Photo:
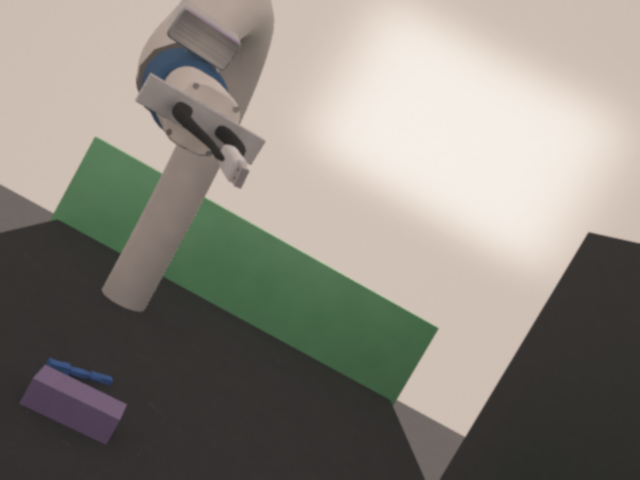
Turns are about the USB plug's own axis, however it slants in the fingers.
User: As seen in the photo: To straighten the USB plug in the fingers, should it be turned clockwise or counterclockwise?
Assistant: Clockwise
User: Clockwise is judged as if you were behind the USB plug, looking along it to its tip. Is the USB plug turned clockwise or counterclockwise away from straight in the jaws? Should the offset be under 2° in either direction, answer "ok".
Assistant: Clockwise
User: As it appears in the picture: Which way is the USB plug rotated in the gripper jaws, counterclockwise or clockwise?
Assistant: Counterclockwise
